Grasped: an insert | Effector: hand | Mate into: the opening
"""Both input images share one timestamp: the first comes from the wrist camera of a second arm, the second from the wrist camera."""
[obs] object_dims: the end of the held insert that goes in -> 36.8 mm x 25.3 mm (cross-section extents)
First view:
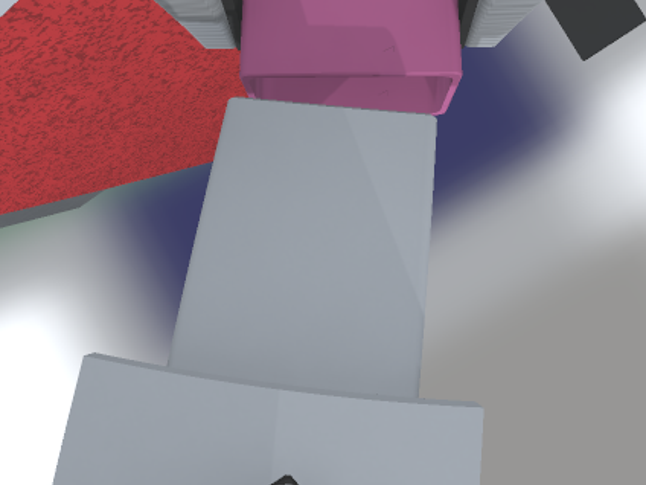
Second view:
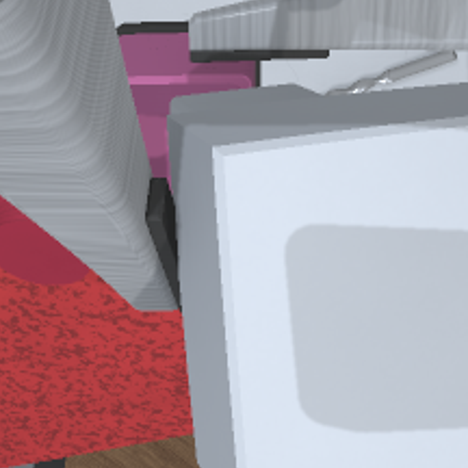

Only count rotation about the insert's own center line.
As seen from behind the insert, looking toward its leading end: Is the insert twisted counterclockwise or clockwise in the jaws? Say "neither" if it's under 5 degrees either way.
neither
